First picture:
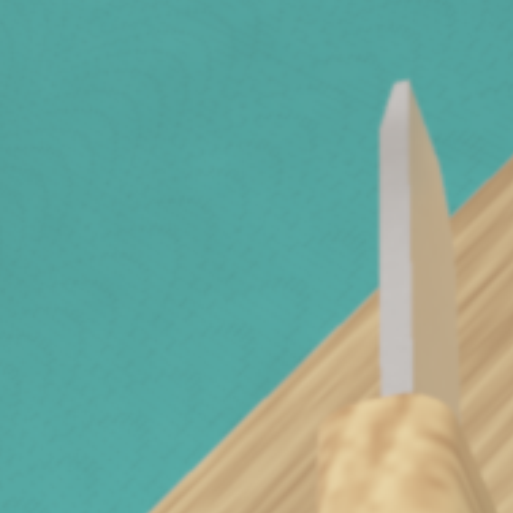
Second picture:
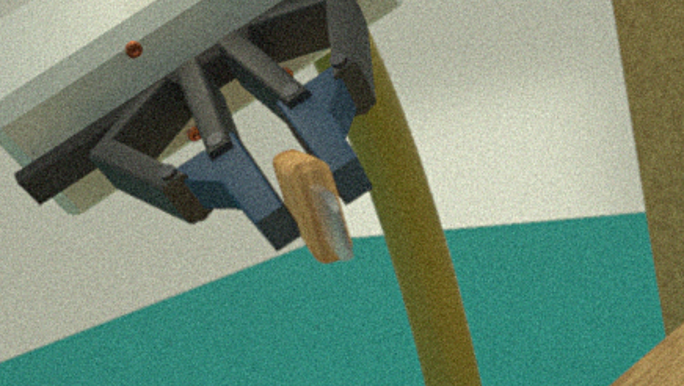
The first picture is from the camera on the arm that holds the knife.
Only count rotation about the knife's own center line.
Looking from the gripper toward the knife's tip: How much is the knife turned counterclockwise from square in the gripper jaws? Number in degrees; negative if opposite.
16
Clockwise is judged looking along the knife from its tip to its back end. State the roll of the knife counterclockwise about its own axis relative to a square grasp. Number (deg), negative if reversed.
-16
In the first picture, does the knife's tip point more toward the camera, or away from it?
away
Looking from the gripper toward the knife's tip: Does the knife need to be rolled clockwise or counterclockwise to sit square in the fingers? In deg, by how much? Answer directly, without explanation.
clockwise, 16°
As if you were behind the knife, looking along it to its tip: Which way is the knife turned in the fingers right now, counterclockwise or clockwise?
counterclockwise
